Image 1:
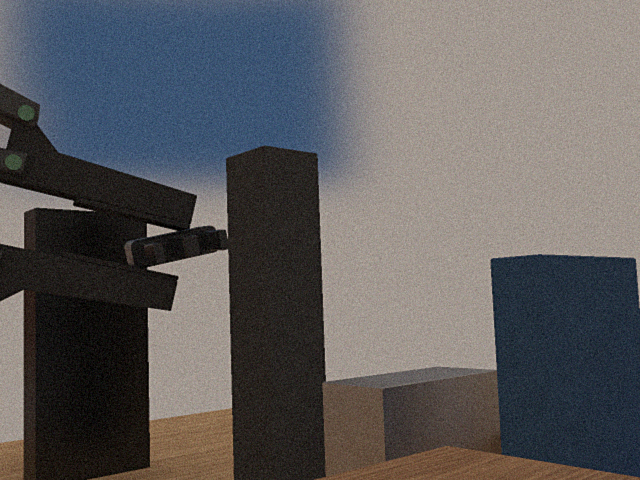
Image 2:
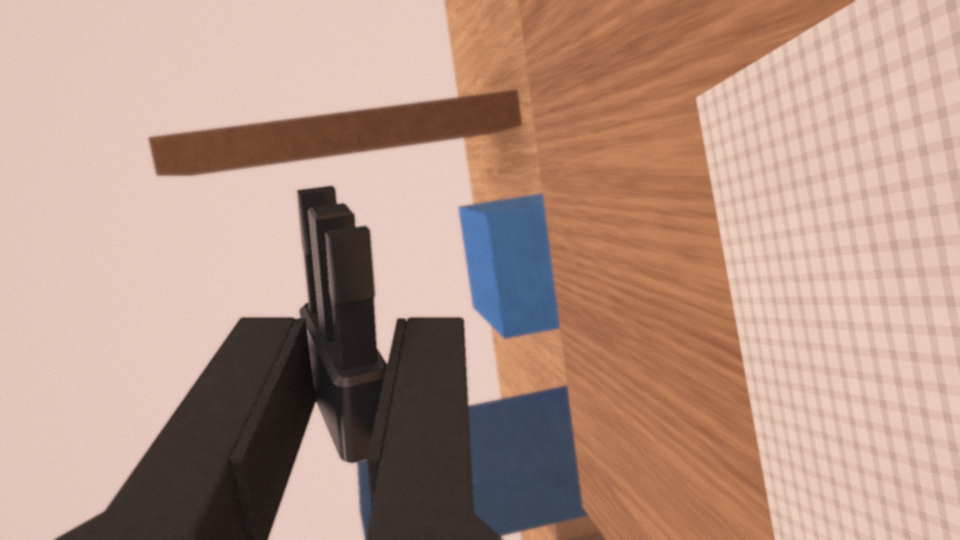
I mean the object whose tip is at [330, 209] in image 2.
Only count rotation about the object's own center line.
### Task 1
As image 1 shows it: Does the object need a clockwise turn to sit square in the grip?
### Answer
Yes
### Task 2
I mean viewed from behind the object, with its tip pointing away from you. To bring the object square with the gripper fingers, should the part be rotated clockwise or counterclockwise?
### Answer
Counterclockwise
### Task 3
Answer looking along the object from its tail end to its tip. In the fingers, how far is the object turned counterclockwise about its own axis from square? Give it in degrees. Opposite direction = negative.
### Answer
-25.0
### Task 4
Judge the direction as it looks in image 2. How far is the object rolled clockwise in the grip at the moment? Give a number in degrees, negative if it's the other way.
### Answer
-25.0
